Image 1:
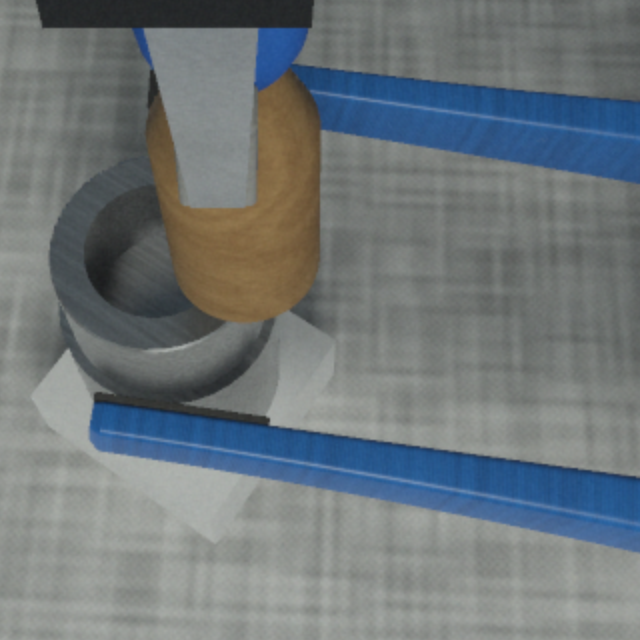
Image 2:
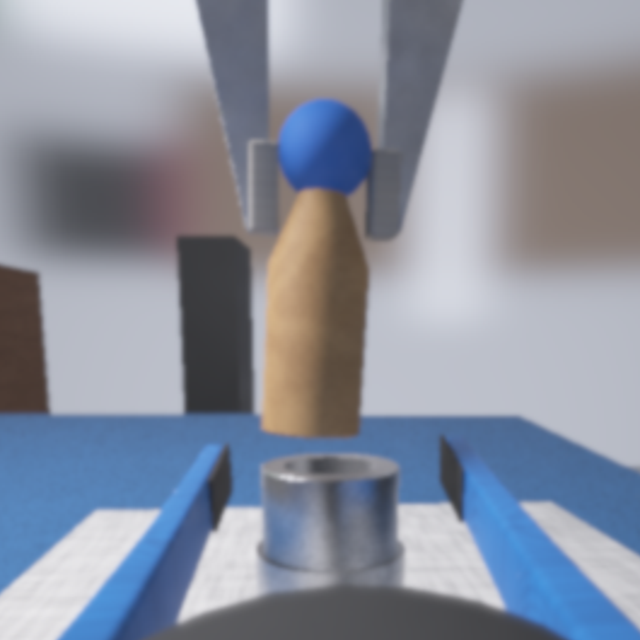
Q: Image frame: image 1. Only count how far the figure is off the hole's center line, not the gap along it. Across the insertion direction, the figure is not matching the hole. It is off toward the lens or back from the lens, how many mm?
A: Toward the lens, 9.0 mm.
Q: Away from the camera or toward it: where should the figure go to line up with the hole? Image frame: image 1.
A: Away from it
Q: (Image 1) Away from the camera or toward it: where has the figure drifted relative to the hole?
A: Toward it
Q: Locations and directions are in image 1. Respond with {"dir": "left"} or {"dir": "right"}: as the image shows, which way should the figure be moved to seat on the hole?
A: {"dir": "left"}
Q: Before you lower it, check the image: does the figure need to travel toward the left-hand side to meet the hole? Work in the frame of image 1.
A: Yes
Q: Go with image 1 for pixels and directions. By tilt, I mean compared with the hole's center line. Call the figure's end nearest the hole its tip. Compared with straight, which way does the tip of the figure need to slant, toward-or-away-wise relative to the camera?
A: Away from the camera
